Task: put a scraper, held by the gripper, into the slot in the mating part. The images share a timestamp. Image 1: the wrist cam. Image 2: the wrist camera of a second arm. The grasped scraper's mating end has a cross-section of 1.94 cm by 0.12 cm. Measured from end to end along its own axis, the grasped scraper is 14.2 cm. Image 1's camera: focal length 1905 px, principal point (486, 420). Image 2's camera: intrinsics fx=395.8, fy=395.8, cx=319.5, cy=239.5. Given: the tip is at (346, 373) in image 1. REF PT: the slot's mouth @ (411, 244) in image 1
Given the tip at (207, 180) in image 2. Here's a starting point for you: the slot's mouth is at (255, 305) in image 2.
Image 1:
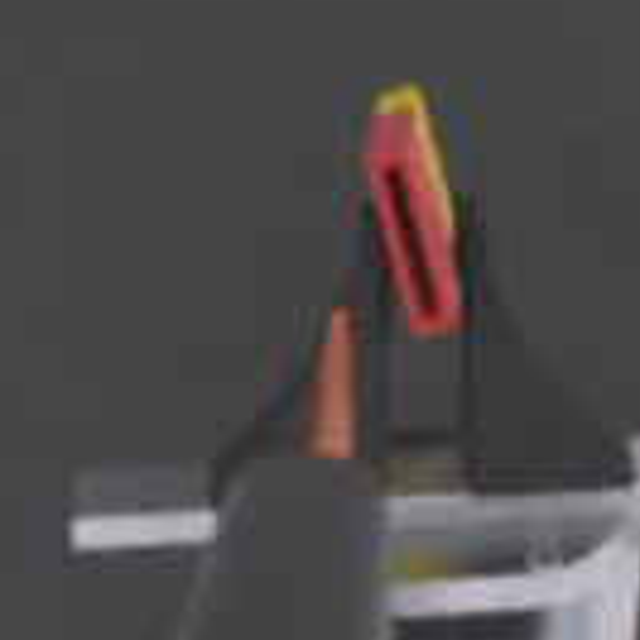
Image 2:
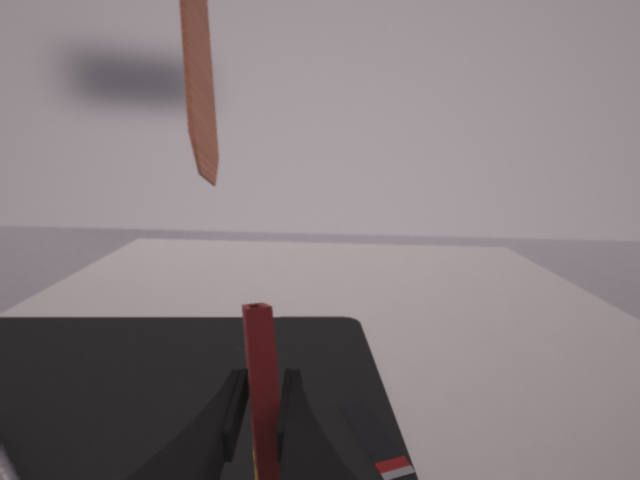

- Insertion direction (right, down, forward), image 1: [-0.02, -0.31, 0.95]
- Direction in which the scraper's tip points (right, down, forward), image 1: [-0.02, -0.31, 0.95]

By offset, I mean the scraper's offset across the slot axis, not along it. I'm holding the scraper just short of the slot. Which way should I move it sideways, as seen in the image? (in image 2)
Right.

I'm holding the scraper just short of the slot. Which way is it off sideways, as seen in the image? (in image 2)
Left.

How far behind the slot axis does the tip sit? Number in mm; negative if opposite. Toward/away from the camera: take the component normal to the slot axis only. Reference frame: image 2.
-6.4

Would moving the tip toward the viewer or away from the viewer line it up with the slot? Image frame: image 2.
Away

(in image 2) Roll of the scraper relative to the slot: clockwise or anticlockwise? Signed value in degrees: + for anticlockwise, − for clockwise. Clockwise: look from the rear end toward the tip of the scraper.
-14

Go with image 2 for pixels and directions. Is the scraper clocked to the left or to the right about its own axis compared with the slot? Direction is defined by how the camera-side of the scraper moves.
Left
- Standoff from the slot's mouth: 29.8 mm
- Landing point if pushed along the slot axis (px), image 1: (358, 307)
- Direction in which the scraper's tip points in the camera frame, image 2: [0.10, 0.99, -0.10]
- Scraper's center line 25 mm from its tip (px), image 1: (333, 444)
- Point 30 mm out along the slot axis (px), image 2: (245, 184)

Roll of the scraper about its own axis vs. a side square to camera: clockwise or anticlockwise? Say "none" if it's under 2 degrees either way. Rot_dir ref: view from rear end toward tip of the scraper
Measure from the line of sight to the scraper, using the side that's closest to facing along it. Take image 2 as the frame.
Clockwise
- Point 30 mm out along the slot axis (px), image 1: (406, 303)
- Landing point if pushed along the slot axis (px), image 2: (216, 311)
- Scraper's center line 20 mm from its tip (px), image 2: (201, 97)
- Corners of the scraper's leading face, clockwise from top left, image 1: (341, 326), (347, 326), (350, 419), (345, 419)
